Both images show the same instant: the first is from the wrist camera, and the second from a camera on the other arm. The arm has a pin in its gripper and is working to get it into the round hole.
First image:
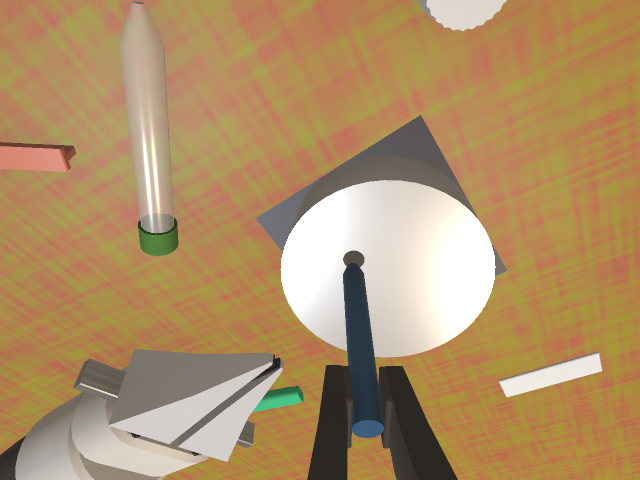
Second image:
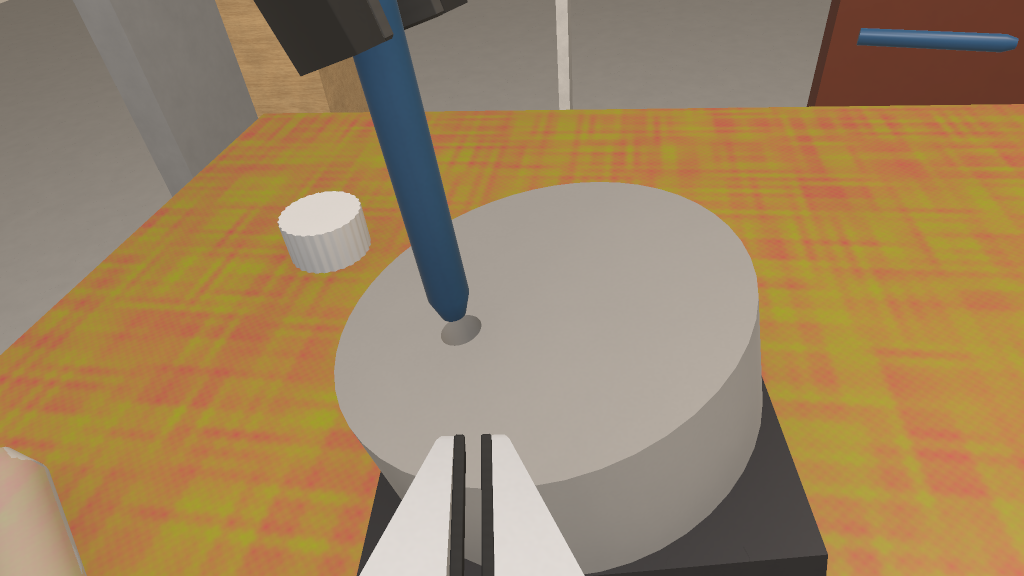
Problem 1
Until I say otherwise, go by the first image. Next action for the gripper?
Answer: Tilt the pin's rear end 4.9 deg left and 5.4 deg towards the camera, pivoting on its leading end. Move the pin 0.06 cm towards the camera. Then slide it straight in.
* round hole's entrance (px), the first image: [353, 259]
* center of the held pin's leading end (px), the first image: [352, 267]
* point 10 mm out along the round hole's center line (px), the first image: [353, 272]
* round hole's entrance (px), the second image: [461, 330]
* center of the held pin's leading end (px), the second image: [453, 313]
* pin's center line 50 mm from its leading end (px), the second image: [389, 83]
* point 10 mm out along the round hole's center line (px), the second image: [445, 296]
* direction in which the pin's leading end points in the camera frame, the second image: [0.15, 0.78, 0.61]
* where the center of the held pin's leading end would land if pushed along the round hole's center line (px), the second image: [462, 331]
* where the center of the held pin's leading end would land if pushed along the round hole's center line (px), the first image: [353, 261]
